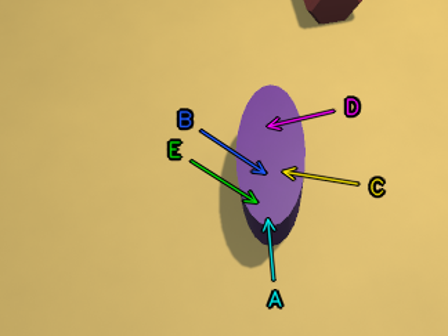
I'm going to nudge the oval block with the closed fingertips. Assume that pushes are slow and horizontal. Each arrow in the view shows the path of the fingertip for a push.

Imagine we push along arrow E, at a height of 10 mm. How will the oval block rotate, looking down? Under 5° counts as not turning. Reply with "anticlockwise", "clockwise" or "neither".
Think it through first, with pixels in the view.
The push goes from (191, 161) to (256, 202).
In the view, it goes mostly right.
The center of mass is at (270, 164). Projected to the push's height, it's at (271, 171).
The push's line passes below the center of mass.
Pushing right, below the center of mass, turns it counterclockwise.
Answer: anticlockwise
